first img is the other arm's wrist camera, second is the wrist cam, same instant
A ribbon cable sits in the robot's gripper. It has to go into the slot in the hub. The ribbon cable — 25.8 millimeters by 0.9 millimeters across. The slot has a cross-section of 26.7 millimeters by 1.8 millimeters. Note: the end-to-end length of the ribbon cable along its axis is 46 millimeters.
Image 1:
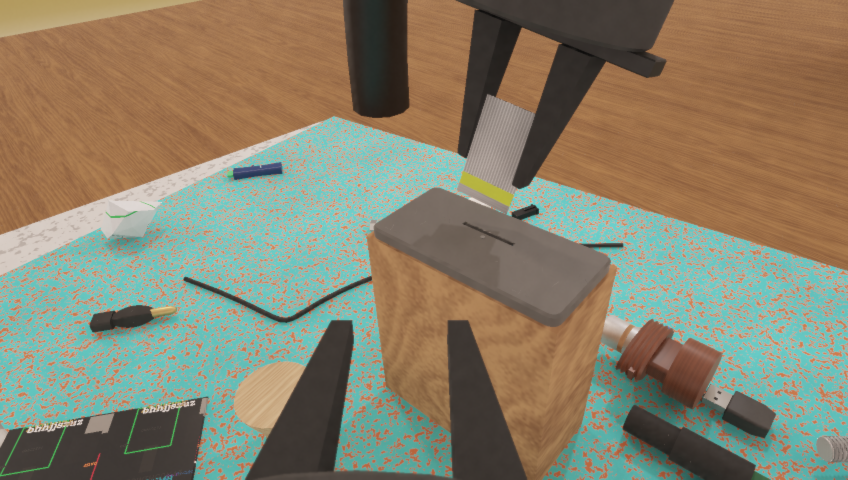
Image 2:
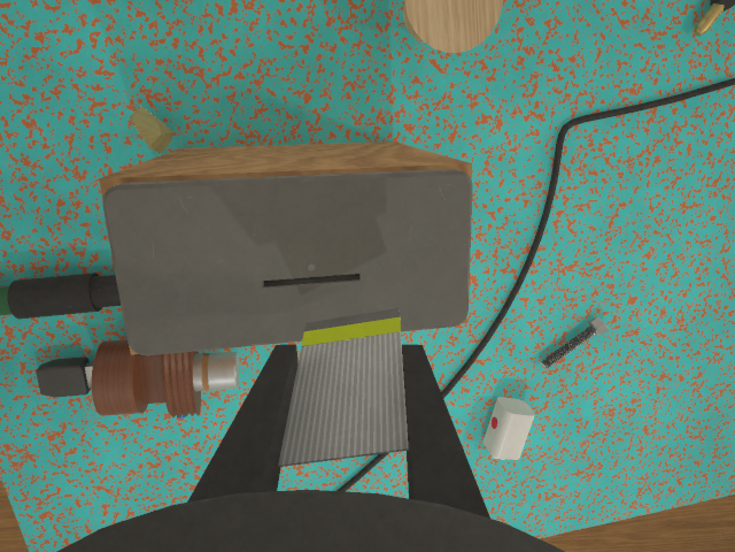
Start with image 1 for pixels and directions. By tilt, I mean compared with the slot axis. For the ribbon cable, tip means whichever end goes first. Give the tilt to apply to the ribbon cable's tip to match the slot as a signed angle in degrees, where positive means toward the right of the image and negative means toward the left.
+16.0°
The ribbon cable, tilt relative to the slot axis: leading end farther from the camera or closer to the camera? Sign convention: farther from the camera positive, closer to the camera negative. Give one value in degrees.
-5.2
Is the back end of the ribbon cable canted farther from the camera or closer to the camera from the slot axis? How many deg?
5.2 deg farther
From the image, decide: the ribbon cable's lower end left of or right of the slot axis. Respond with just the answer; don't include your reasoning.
Left
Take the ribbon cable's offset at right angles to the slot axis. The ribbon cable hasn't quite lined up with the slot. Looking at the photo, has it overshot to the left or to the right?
It has overshot to the left.
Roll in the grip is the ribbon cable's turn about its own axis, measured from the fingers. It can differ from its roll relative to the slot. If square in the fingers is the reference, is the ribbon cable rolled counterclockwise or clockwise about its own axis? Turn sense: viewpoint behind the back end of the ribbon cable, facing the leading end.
Counterclockwise
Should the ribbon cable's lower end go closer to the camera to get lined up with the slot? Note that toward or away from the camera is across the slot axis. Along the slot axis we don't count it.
Yes
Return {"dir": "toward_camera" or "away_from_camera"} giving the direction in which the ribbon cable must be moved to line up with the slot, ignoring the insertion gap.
{"dir": "toward_camera"}
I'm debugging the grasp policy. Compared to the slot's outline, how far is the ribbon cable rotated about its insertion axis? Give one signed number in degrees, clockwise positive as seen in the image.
-10.8°
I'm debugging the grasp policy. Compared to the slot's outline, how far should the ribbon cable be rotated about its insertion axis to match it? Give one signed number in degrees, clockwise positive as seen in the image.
10.8°
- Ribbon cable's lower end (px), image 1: [481, 201]
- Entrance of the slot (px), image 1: [488, 233]
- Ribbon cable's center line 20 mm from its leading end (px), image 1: [495, 162]
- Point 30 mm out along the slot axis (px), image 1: [490, 173]
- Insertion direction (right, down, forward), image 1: [0.04, 0.81, 0.59]
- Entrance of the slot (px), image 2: [312, 280]
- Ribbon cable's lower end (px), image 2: [352, 316]
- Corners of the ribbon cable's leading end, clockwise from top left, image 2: [306, 322], [398, 308], [398, 310], [307, 325]
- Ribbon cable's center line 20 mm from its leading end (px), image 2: [349, 366]
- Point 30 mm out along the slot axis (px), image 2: [319, 322]
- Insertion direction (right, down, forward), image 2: [-0.18, -0.29, 0.94]
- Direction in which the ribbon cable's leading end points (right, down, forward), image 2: [0.00, -0.51, 0.86]
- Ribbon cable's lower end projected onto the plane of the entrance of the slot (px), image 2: [348, 305]
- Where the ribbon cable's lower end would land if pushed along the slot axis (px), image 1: [481, 217]
